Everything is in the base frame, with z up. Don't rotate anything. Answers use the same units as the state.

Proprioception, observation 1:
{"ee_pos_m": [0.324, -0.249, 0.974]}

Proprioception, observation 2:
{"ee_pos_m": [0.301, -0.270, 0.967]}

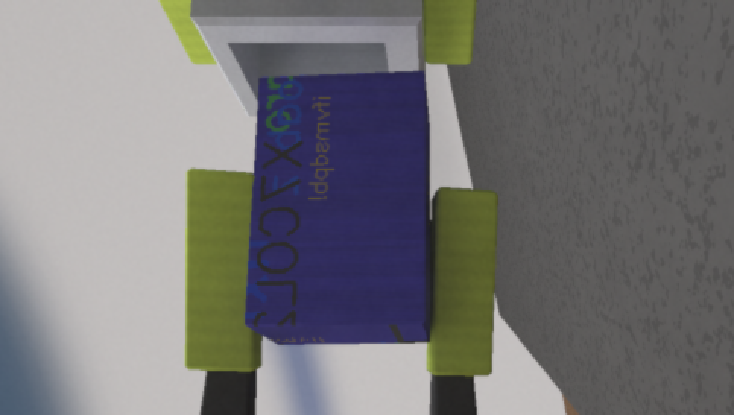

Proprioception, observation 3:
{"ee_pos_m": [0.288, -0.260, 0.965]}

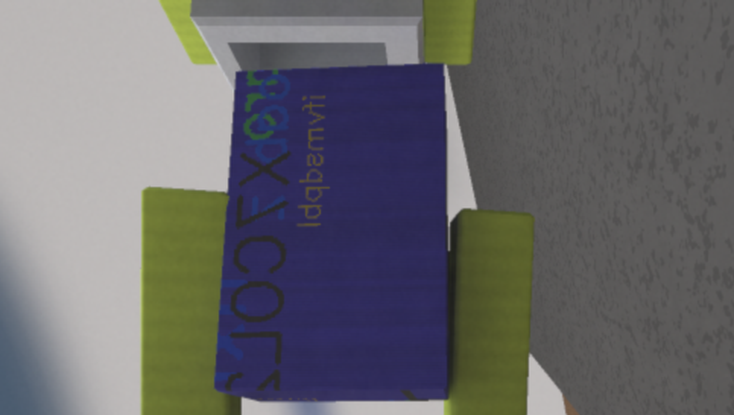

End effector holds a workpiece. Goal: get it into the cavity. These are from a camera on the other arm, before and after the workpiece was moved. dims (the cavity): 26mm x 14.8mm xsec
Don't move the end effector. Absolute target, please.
[0.288, -0.260, 0.965]
